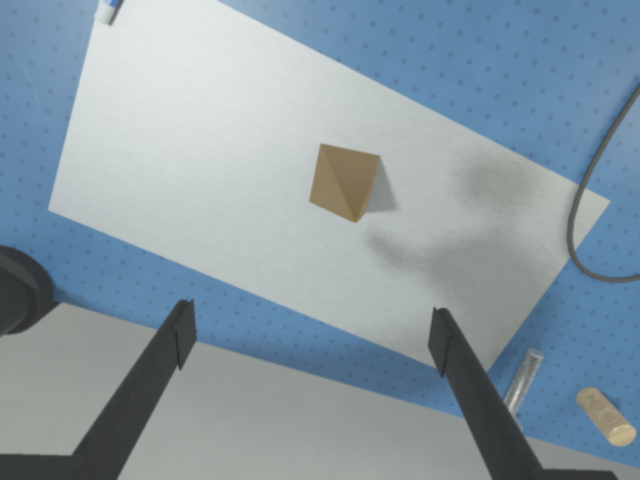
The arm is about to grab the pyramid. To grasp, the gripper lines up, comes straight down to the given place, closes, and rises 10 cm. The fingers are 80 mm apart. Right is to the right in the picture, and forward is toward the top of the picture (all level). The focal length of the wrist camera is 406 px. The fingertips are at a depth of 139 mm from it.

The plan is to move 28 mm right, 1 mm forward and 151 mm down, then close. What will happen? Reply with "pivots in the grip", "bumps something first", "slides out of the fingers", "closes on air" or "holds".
holds

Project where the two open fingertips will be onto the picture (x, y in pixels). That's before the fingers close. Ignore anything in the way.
[299, 204] and [414, 208]

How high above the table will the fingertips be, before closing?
96 mm
